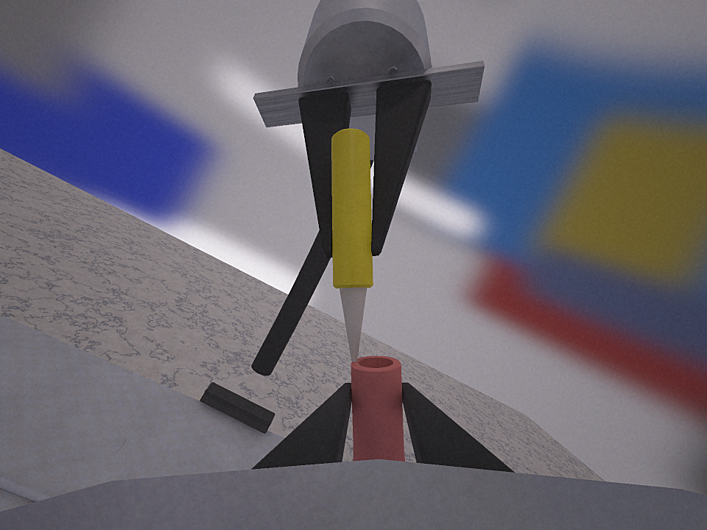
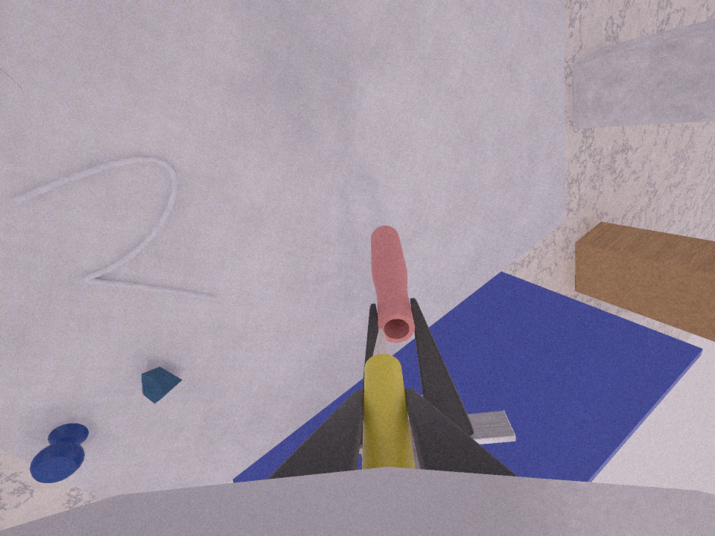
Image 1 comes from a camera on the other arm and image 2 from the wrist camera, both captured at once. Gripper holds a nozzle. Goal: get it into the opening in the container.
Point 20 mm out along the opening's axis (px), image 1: (373, 308)
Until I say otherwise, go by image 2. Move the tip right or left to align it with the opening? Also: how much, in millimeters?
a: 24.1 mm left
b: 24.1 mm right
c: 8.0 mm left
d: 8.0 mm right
d
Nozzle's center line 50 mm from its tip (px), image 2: (385, 410)
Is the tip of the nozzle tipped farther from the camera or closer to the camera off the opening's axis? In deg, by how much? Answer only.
Farther, 4°
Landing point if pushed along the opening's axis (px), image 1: (354, 362)
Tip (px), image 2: (380, 330)
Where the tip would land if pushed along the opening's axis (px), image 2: (380, 329)
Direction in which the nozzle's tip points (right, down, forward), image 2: [0.04, -0.38, 0.92]
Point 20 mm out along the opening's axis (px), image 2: (400, 357)
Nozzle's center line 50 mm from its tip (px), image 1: (352, 230)
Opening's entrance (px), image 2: (396, 329)
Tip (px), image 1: (354, 361)
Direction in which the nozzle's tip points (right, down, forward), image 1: [0.02, 0.99, -0.11]
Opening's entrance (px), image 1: (375, 362)
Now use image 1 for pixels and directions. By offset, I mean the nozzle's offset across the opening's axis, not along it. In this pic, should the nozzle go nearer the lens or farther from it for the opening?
Nearer
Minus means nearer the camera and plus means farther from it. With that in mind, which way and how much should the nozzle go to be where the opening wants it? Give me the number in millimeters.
-1.1 mm
